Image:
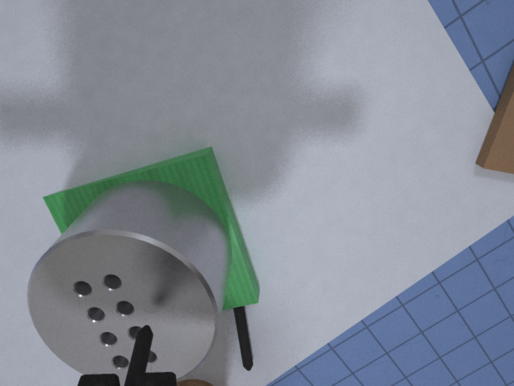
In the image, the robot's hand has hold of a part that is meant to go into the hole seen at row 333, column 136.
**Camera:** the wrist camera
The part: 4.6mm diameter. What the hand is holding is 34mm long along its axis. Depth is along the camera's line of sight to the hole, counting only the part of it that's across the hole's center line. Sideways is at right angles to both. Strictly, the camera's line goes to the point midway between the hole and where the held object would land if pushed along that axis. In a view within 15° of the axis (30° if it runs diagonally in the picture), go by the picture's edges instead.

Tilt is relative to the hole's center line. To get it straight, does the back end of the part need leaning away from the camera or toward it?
Toward the camera

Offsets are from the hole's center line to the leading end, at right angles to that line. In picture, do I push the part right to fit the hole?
No

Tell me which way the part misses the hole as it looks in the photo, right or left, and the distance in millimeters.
Right, 2.0 millimeters

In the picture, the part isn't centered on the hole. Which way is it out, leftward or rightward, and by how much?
Rightward, 2.0 mm

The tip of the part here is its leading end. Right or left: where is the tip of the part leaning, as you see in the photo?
left

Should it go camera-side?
No.

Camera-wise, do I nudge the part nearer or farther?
farther

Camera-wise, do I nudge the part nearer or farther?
farther
